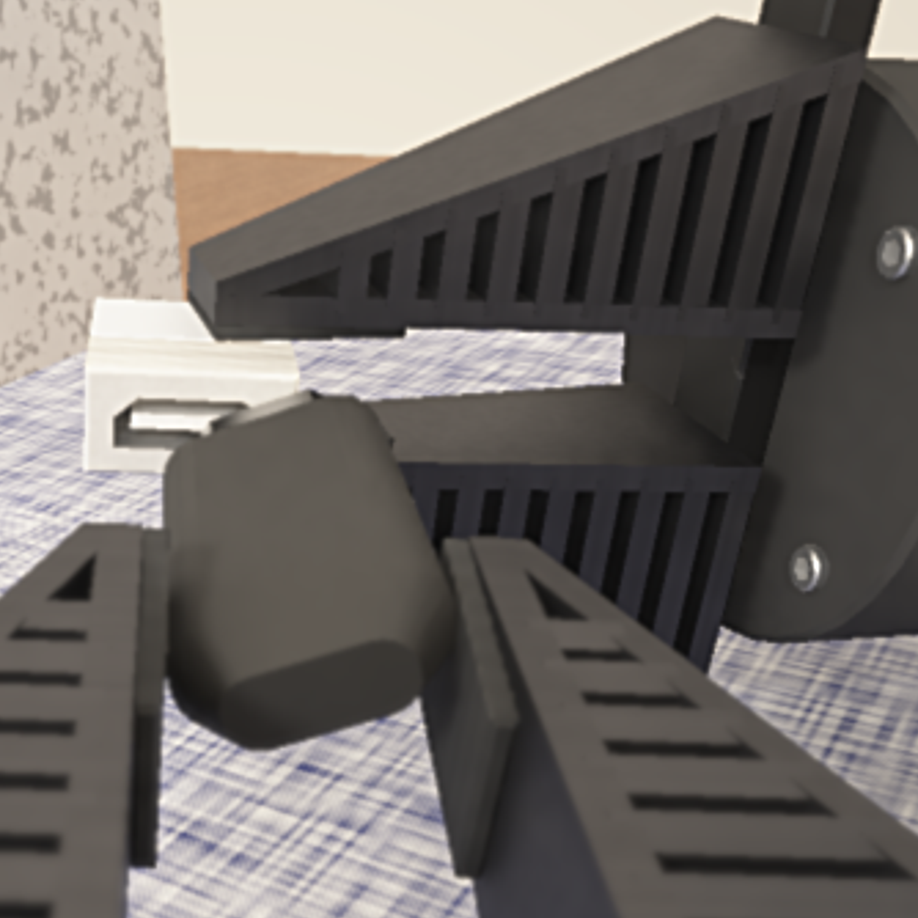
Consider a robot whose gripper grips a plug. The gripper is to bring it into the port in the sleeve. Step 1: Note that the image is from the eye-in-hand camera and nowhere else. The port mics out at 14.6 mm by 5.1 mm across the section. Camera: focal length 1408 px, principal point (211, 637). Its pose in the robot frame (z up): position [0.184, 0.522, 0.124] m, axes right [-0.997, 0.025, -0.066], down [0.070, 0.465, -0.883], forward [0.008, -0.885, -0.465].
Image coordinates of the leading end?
(265, 425)
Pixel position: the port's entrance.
(190, 425)
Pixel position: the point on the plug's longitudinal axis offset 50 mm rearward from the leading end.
(320, 695)
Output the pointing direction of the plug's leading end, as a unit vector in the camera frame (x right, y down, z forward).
[-0.04, -0.47, 0.88]
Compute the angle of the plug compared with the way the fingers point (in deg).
9 degrees
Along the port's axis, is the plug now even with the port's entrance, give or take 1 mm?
yes
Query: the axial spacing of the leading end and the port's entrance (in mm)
0.2 mm
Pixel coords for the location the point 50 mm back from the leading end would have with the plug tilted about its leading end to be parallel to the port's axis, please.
(313, 703)
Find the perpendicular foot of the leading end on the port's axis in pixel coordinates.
(190, 426)
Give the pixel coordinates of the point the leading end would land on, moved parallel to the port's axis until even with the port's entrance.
(265, 424)
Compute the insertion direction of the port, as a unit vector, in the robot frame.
[0.00, -1.00, 0.02]
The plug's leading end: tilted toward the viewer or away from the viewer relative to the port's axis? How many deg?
away, 1 degree
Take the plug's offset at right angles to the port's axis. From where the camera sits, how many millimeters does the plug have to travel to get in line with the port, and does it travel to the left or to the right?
7.1 mm, to the left
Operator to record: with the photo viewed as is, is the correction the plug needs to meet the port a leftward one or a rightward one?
Leftward
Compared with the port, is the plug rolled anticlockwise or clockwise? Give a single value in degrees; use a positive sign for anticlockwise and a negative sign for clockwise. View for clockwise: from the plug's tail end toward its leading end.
21
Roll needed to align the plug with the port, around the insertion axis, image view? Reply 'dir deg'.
cw 21
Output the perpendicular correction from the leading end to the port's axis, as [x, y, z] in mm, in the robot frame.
[7.1, 0.0, 0.4]
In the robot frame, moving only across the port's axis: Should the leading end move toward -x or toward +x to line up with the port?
+x
